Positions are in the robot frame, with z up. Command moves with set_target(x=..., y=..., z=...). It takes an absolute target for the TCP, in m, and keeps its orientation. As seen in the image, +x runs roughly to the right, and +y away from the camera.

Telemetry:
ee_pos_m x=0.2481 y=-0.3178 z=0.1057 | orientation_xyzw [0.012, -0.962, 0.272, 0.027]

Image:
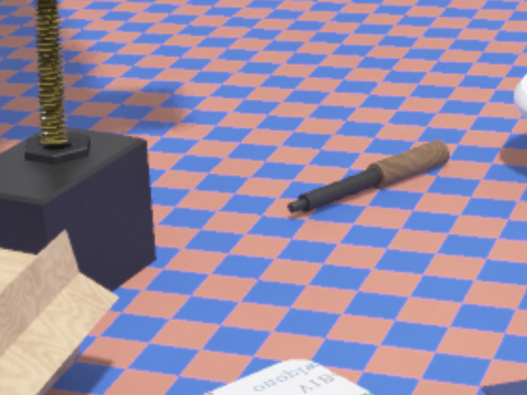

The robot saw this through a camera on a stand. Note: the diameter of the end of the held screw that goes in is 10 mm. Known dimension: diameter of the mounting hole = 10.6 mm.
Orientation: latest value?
[0.012, -0.962, 0.272, 0.027]
